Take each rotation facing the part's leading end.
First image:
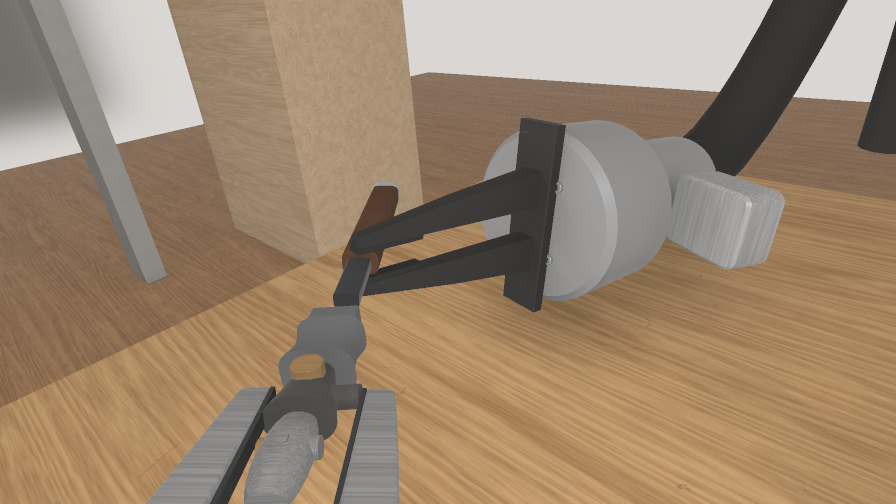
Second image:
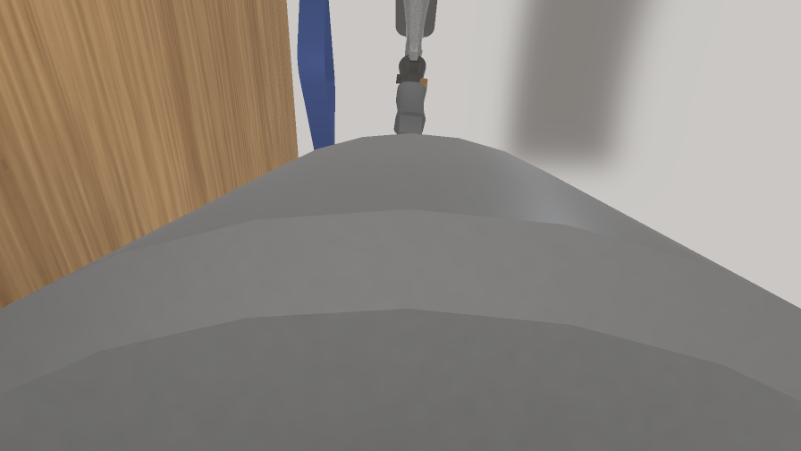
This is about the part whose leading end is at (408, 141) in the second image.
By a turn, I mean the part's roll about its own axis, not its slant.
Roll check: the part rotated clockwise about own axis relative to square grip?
yes
